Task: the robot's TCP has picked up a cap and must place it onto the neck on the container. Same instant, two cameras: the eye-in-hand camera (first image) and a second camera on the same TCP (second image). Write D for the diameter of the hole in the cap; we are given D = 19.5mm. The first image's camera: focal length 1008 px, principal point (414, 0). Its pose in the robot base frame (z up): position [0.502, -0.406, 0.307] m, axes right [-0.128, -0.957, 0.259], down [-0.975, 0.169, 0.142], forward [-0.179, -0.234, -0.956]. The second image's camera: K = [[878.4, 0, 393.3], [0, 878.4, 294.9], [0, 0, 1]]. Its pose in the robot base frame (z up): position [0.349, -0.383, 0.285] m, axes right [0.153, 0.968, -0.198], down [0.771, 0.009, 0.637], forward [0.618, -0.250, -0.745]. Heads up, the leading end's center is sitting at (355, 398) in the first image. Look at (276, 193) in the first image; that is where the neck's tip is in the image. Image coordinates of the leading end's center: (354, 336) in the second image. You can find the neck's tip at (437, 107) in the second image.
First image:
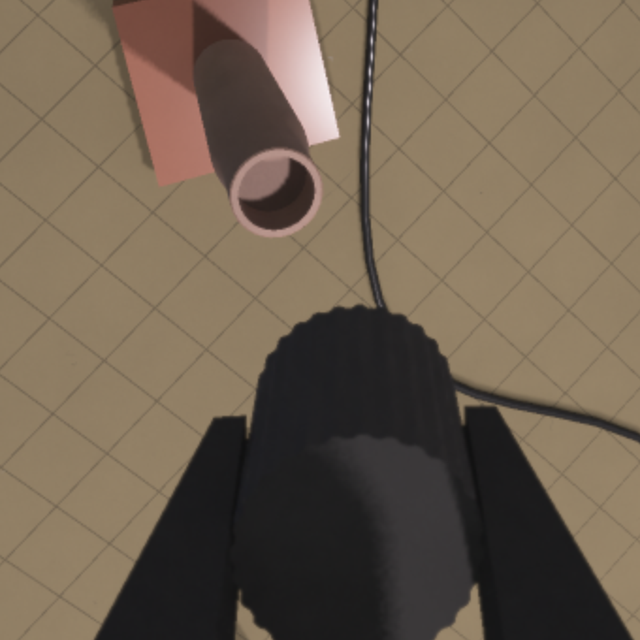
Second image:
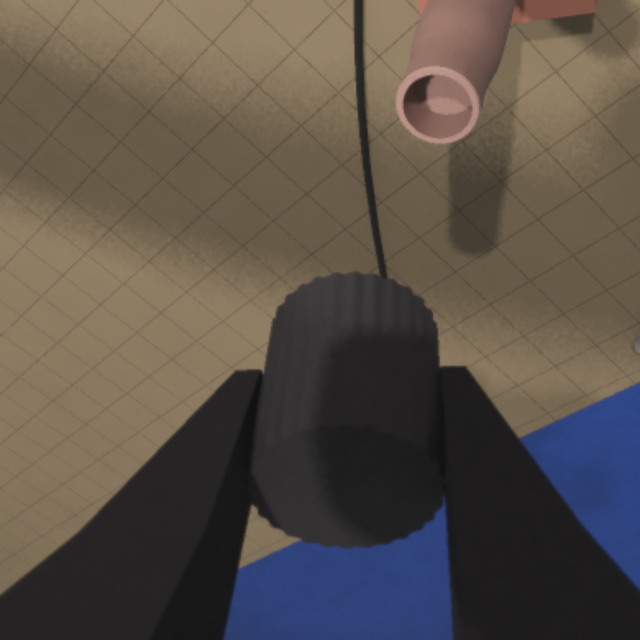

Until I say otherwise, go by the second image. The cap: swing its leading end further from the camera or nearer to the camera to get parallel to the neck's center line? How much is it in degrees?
3.1 deg nearer

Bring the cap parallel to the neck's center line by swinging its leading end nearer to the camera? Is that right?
Yes

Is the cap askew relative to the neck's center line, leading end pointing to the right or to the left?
Left

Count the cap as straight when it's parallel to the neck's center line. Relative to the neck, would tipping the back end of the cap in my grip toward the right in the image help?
No

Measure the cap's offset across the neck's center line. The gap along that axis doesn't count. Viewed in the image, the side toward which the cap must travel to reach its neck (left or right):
Right

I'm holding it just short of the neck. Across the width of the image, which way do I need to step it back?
To the right.

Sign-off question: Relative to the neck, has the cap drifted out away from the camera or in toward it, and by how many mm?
In toward the camera, 1 mm
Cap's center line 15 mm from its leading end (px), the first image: (356, 472)
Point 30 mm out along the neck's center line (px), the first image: (300, 252)
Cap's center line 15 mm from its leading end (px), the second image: (350, 413)
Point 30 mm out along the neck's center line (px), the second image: (411, 185)
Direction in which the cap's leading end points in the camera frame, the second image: [0.00, -0.65, 0.76]
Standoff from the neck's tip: 73 mm
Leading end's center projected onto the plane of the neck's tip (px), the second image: (436, 100)
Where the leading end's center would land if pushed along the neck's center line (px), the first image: (278, 200)
